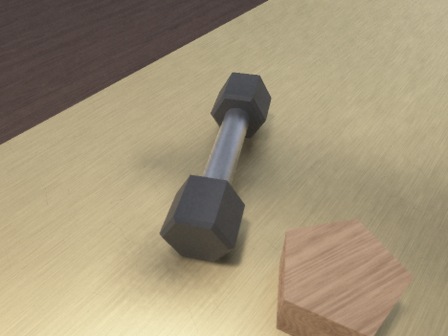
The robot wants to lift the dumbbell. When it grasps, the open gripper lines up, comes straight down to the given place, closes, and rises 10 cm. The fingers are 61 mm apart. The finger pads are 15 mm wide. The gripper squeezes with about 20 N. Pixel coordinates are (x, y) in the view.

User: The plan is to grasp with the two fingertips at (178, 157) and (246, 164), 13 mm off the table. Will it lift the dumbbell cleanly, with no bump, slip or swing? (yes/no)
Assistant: yes
